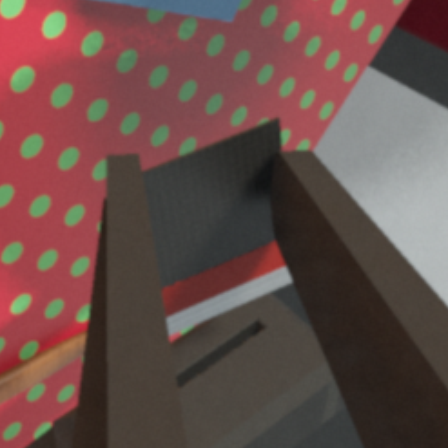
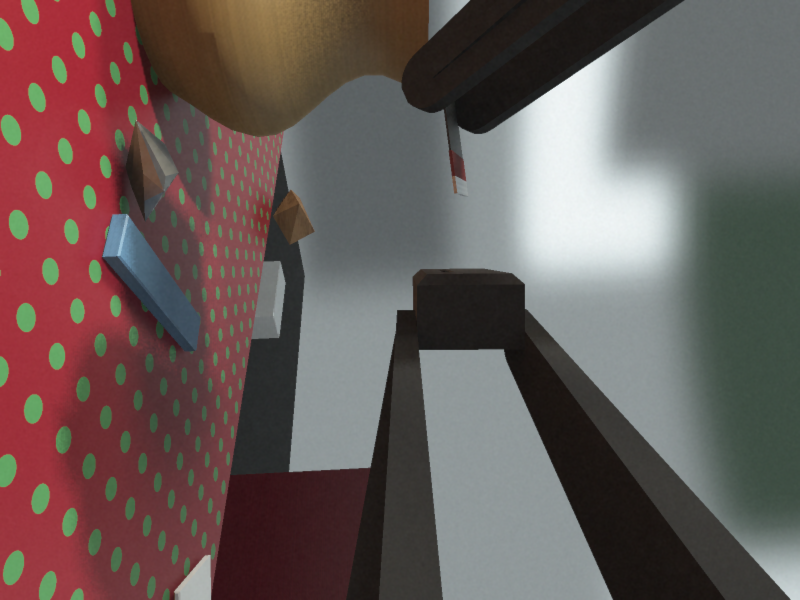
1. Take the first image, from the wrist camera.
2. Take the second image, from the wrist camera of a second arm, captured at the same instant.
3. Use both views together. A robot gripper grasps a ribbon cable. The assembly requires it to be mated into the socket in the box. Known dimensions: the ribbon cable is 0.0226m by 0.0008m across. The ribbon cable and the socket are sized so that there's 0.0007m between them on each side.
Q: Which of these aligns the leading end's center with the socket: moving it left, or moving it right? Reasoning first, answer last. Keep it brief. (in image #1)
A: Leading end at [226, 308], socket at [208, 359]
Gap along the axis ≈ 19.1 mm
Pushed straight in, it lands at [223, 378]
Its miss has a component of 14.9 px right
Scale that way ≈ 6.06 px/mm
Offset = 14.9 / 6.06 = 2.5 mm
Answer: left

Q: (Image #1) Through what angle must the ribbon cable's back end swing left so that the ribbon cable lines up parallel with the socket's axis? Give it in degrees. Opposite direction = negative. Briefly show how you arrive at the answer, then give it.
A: Leading end at [226, 308]
30 mm back along its center line: [205, 159]
If it were straight, that would be at [232, 170]
The difference has a component of 27.2 px left
At about 7.64 px/mm, that's 27.2 / 7.64 = 3.6 mm
Its back end leans asin(3.6 / 30) = 7° that way, so its leading end points right
Answer: -7

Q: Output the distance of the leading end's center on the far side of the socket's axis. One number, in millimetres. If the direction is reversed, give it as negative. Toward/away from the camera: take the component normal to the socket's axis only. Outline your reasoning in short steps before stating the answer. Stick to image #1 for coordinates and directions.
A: Image #1: leading end at [226, 308], socket at [208, 359]
Image #2: leading end at [461, 195], socket at [444, 270]
Let g be the gap along the axis, d the offset away from image #1's camera, and s the offset to the right in image #1
s ≈ 2.5 mm
In image #1 it looks 7.6 mm out along the axis: 0.56 g + 0.83 d - 0.01 s = 7.6
In image #2 it looks 19.1 mm out along the axis: 1.0 g + 0.02 d + 0.02 s = 19.1
Solving: g = 19.1 mm, d = -3.7 mm
Answer: -3.7

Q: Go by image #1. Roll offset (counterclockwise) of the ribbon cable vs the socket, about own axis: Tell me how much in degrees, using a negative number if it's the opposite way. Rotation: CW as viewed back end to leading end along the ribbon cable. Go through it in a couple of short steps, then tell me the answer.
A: Across its leading end, its midline runs from [160, 337] to [290, 280]
Matched to the socket, that would run from [169, 348] to [279, 271]
So it's rolled about 14° clockwise
Answer: -14

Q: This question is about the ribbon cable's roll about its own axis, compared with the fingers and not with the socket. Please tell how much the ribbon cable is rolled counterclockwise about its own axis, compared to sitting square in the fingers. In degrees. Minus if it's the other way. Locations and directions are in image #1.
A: 21

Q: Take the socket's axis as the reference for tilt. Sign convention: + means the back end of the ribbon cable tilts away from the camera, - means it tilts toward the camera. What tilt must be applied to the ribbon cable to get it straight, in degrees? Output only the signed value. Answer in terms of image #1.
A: -4

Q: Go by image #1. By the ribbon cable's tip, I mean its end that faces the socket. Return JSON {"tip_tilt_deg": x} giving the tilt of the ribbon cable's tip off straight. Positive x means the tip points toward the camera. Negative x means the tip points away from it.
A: {"tip_tilt_deg": 4}
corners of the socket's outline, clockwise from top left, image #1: [149, 393], [257, 318], [265, 326], [157, 402]
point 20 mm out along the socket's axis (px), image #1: [210, 285]
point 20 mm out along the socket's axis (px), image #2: [444, 192]
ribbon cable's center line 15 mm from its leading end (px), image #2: [453, 135]
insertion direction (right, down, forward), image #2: [0.01, 1.00, 0.08]
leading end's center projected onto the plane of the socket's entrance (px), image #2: [461, 270]
